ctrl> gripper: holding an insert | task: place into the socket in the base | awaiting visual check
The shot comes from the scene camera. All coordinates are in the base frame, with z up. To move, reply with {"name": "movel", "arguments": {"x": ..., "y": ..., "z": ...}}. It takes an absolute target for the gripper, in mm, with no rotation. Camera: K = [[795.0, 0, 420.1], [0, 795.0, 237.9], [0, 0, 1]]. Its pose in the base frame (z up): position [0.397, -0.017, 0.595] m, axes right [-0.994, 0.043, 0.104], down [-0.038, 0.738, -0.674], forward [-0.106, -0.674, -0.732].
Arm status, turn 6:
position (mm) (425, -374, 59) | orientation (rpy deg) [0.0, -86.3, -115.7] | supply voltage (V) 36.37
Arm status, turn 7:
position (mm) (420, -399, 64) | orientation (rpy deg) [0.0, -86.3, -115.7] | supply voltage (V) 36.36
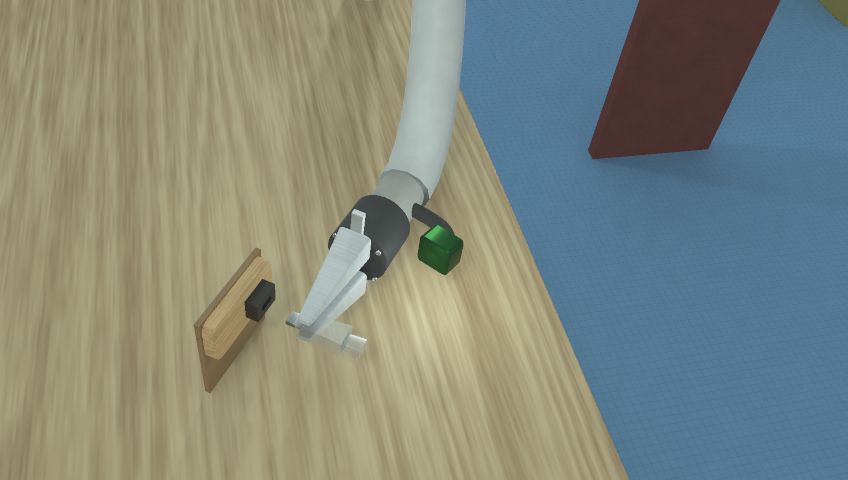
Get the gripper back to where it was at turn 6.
{"name": "movel", "arguments": {"x": 425, "y": -374, "z": 59}}
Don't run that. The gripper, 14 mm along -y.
{"name": "movel", "arguments": {"x": 420, "y": -413, "z": 64}}
